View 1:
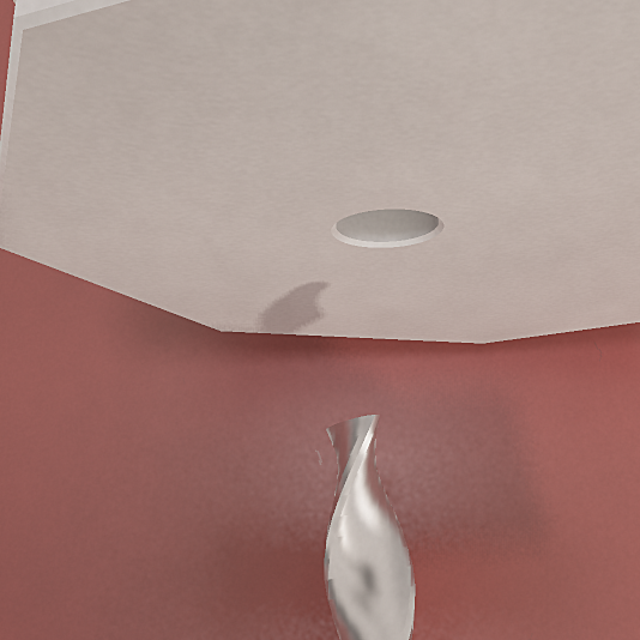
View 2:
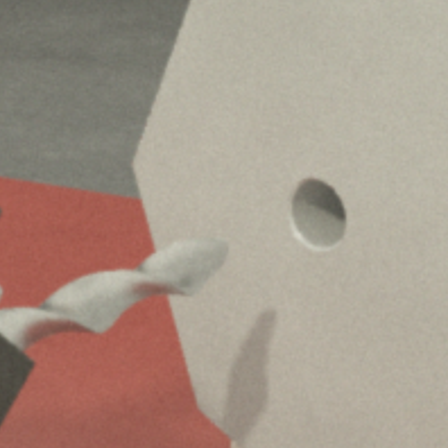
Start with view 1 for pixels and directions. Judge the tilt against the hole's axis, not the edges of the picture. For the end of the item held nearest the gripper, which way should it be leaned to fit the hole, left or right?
left

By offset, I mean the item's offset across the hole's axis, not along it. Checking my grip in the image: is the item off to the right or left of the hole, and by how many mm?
Left, 4.9 mm

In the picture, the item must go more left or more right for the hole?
More right

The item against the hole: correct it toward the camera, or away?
toward the camera

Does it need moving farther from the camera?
No.
